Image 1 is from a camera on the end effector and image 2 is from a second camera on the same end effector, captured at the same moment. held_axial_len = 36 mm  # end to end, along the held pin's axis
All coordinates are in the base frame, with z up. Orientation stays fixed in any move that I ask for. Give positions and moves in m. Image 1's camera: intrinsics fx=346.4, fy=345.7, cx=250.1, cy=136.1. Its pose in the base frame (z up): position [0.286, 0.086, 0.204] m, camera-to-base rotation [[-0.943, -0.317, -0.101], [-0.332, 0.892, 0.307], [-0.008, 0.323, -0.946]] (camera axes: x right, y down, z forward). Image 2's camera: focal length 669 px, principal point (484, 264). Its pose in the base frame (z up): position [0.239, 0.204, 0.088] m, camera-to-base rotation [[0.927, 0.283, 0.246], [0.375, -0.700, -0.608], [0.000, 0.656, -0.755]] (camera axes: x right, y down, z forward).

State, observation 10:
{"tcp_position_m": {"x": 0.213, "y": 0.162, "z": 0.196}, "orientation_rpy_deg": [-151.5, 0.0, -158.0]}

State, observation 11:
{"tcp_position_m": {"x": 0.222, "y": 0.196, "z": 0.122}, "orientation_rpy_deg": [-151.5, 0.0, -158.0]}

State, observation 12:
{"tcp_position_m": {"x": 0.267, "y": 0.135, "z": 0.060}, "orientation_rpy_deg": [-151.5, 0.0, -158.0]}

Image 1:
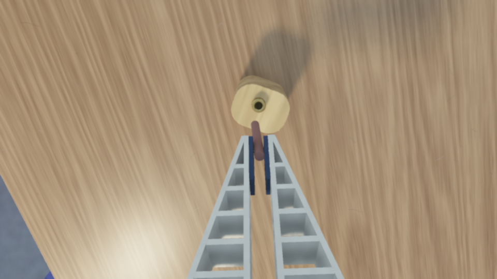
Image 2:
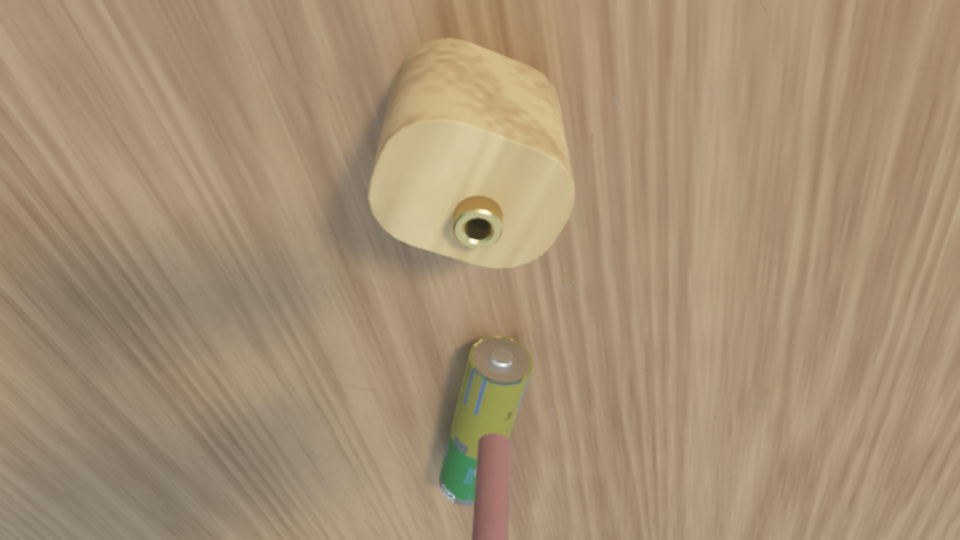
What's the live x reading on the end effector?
0.267
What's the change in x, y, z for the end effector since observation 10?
{"x": 0.054, "y": -0.027, "z": -0.136}
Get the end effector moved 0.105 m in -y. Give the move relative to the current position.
{"x": 0.000, "y": -0.105, "z": 0.000}
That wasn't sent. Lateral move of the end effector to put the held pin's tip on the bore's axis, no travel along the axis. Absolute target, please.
{"x": 0.264, "y": 0.135, "z": 0.060}
